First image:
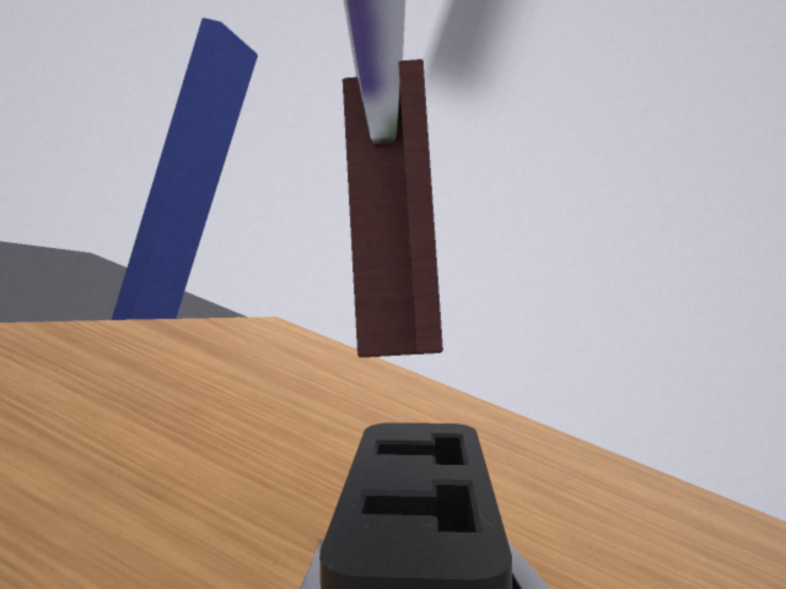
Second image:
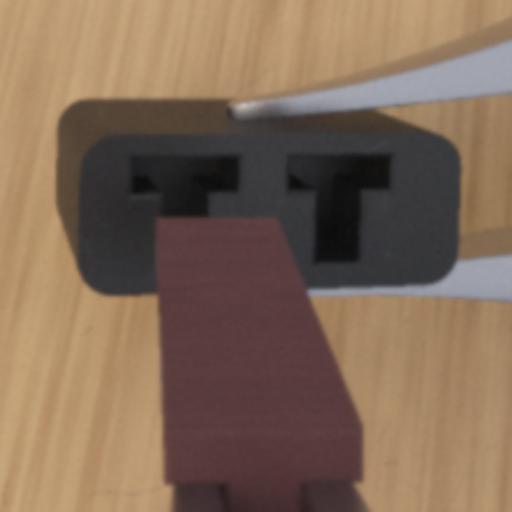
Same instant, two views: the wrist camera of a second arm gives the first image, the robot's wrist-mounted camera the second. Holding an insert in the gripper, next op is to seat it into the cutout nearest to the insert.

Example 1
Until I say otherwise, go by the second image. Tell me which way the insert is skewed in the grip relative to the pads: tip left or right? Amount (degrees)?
0 deg
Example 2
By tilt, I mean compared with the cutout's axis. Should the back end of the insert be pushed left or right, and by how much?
Right, 10°
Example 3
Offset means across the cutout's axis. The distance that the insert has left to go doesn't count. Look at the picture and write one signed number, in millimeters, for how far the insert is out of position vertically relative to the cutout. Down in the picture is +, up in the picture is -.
+5.1 mm
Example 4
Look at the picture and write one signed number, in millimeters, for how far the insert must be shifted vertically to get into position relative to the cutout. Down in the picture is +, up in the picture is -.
-5.1 mm
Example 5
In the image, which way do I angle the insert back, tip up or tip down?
Tip down
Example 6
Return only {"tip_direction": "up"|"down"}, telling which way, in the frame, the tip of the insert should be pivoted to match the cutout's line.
{"tip_direction": "down"}
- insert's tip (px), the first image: (400, 355)
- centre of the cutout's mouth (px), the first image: (419, 447)
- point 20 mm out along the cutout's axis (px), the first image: (418, 376)
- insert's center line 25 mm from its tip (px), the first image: (394, 265)
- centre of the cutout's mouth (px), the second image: (186, 214)
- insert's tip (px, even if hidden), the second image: (215, 275)
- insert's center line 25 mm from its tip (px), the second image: (226, 330)
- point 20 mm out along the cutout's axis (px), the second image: (207, 239)
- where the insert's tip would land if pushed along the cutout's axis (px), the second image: (187, 238)
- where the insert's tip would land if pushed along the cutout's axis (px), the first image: (401, 447)
